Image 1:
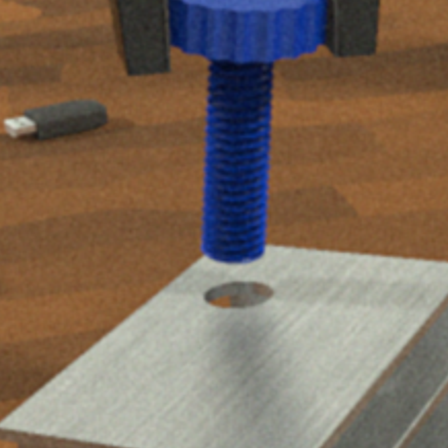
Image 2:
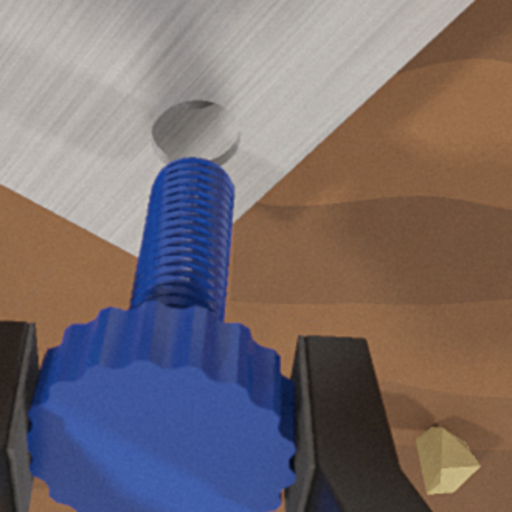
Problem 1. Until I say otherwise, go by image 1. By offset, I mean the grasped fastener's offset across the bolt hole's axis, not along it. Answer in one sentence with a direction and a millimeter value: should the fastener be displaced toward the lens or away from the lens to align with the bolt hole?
It should be displaced 5.3 mm toward the lens.
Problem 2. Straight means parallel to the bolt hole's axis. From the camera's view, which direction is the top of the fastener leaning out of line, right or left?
Right
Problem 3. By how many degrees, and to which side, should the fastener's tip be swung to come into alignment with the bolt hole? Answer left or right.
6 degrees, right
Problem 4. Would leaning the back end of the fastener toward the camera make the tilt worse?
Yes
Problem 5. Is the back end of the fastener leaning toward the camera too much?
Yes
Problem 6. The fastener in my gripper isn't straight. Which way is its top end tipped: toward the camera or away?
Toward the camera.
